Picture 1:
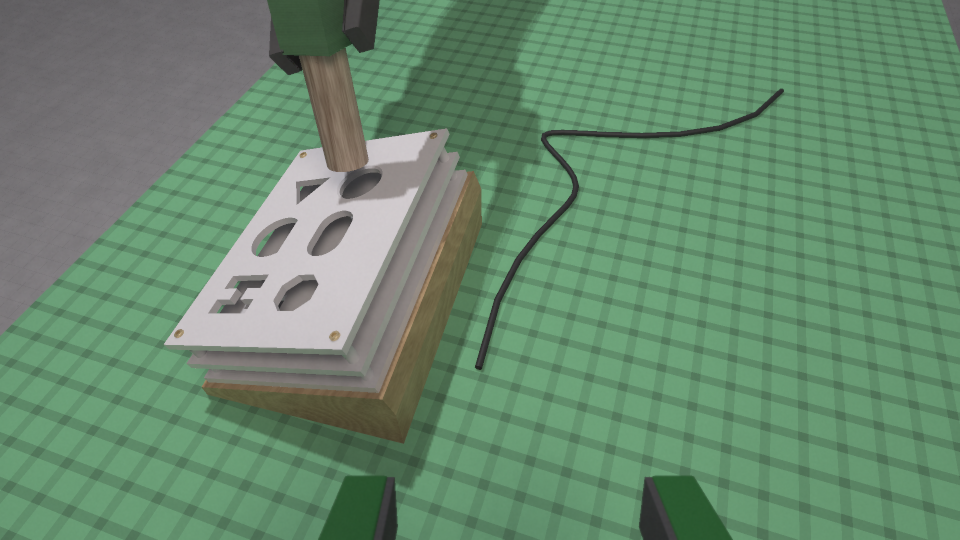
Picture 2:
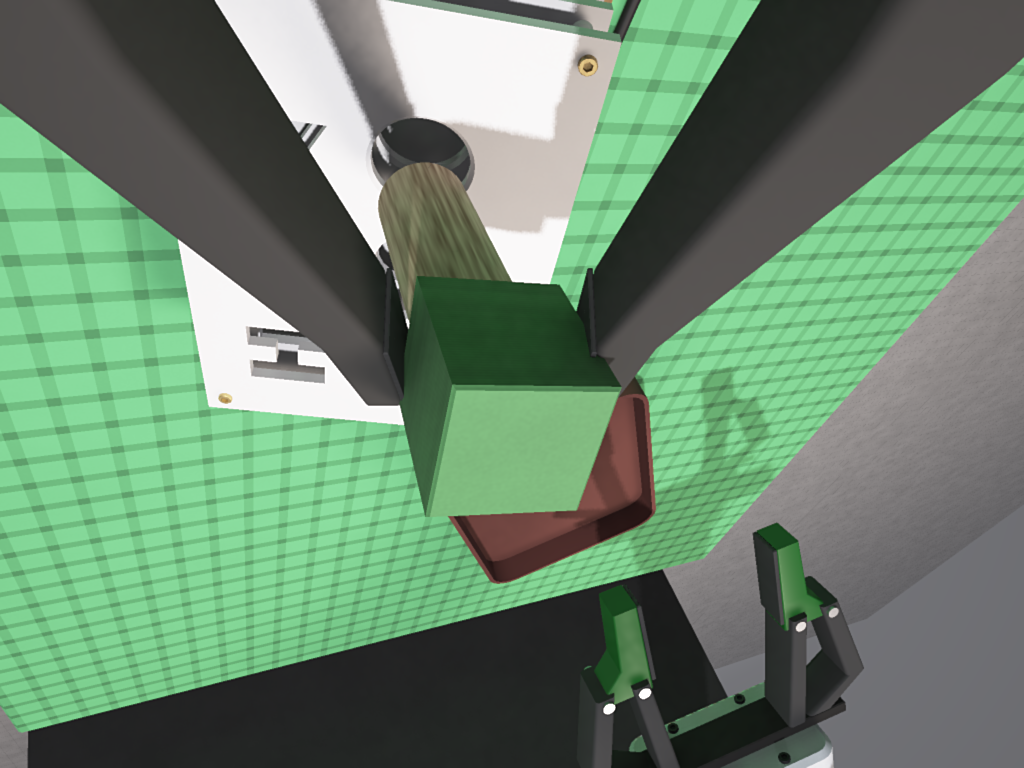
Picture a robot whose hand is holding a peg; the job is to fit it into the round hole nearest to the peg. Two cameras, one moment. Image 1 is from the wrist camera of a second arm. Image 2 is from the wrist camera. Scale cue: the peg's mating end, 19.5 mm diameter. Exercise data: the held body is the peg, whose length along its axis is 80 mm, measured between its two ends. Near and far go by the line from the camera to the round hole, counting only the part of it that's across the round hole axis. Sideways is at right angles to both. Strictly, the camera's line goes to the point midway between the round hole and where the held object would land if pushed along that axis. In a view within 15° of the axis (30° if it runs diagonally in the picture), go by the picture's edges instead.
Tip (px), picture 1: (348, 162)
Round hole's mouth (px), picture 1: (359, 181)
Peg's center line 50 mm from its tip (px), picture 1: (322, 53)
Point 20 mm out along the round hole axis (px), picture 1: (339, 148)
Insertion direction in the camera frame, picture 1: [0.33, 0.66, 0.67]
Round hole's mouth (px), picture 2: (420, 165)
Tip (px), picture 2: (423, 206)
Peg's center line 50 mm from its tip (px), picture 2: (473, 333)
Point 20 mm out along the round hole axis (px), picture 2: (415, 220)
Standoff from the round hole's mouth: 12.7 mm
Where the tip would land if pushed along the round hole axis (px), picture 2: (426, 171)
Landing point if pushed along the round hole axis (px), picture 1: (360, 183)
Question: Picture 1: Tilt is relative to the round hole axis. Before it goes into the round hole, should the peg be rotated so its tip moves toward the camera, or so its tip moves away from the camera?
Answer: It should be rotated so its tip moves away from the camera.
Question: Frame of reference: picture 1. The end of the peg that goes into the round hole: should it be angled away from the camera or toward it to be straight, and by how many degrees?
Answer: Away from the camera, 2°
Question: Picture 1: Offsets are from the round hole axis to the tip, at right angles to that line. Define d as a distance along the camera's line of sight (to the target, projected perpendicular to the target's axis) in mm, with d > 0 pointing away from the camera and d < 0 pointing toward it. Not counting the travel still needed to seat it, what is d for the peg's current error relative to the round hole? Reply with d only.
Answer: -2.0
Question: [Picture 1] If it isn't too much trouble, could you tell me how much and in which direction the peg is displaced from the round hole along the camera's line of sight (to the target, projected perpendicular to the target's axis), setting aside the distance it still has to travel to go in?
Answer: 2.0 mm toward the camera
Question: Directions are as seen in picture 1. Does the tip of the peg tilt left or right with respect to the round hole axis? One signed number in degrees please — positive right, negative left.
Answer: -17
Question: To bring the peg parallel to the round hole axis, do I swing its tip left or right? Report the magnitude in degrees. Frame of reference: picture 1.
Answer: Right, 17°
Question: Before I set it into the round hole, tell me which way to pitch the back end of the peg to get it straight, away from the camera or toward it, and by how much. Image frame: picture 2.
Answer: Away from the camera by 13°
